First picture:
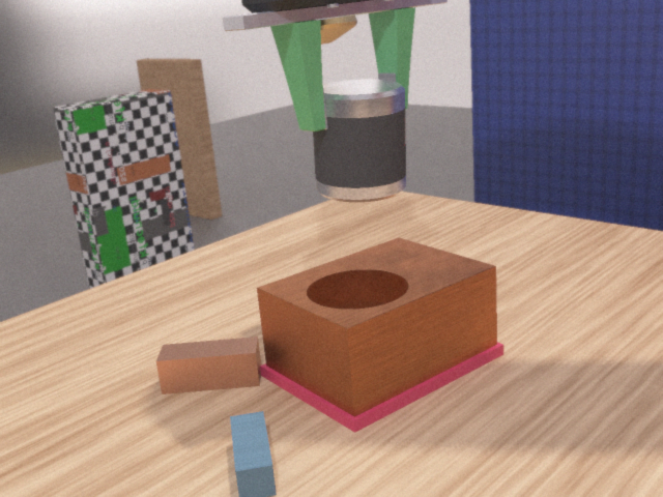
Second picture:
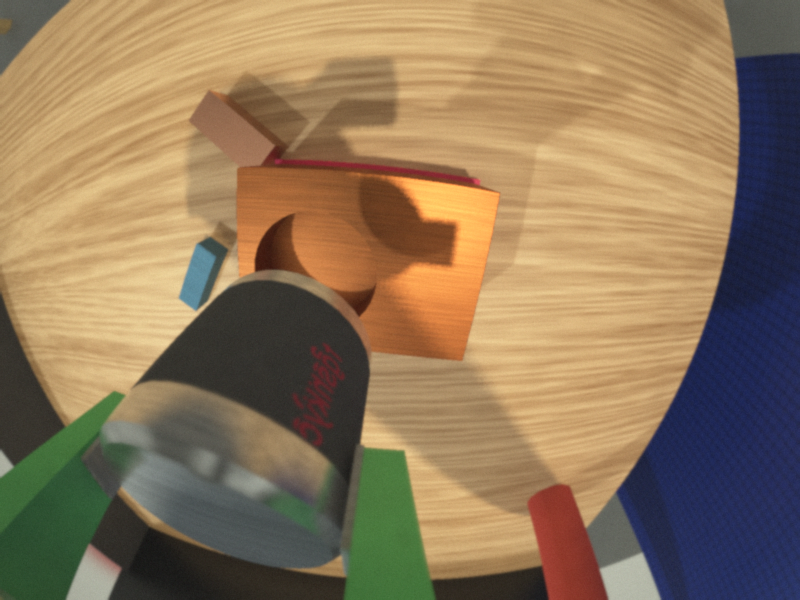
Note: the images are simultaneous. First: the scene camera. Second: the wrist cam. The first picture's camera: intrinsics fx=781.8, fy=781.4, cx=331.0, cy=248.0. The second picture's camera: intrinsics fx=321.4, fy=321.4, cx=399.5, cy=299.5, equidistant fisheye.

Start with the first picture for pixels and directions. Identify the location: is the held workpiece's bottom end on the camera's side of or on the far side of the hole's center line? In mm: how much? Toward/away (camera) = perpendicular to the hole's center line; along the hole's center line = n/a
4.3 mm to the far side
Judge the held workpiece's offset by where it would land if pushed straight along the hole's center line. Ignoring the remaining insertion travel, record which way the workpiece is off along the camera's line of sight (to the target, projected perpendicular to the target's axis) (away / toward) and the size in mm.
Away, 4.3 mm
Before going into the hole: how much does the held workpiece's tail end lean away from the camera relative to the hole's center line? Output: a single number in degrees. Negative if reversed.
-2
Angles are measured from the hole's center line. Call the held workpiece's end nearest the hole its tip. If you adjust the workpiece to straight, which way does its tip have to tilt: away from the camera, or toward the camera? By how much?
Toward the camera, 2 degrees
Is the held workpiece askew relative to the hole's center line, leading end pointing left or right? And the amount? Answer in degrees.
2 degrees left
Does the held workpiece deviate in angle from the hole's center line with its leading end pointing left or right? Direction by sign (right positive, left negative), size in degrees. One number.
-2
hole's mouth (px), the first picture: (357, 288)
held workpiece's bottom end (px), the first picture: (361, 189)
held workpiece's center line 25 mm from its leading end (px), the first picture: (359, 139)
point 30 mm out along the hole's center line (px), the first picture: (353, 232)
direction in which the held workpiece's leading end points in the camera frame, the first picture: [0.05, 0.93, 0.36]
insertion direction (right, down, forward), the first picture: [0.08, 0.94, 0.33]
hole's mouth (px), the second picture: (312, 275)
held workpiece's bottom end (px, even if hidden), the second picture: (289, 345)
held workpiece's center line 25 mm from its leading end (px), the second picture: (255, 415)
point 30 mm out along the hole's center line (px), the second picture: (288, 307)
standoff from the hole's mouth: 50.3 mm
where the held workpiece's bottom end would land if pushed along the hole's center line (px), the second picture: (329, 277)
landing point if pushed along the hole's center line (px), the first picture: (368, 284)
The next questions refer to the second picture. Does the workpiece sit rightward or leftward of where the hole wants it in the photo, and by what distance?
Rightward, 7.0 mm
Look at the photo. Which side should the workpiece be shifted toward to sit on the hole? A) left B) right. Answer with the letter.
A
